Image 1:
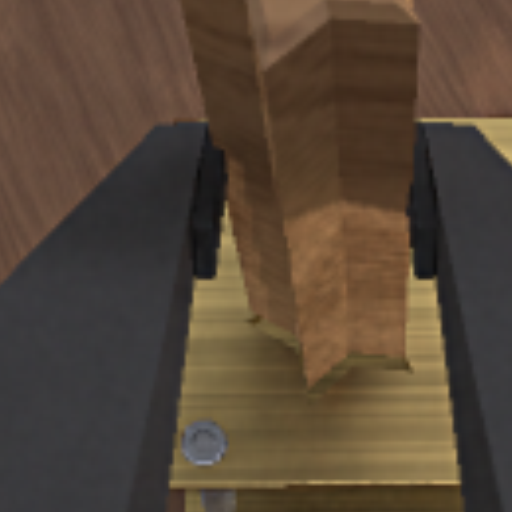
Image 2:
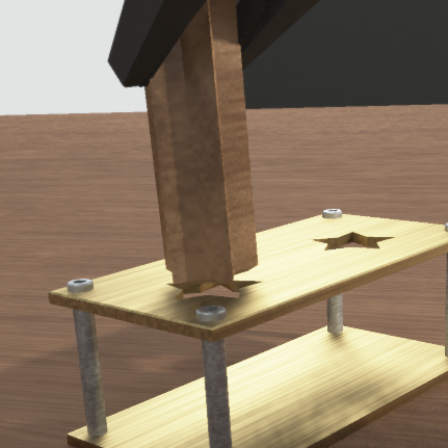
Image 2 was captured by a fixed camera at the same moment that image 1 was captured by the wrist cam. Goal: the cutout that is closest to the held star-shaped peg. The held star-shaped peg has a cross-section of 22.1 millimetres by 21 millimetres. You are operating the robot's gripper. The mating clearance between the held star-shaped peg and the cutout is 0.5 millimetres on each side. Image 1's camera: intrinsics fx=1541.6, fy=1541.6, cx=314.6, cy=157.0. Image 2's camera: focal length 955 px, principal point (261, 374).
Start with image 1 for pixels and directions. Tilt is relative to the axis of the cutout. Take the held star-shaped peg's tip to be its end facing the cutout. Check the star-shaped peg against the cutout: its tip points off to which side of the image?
Right

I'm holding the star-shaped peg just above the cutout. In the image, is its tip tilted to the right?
Yes

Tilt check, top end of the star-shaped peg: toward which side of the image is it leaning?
Left
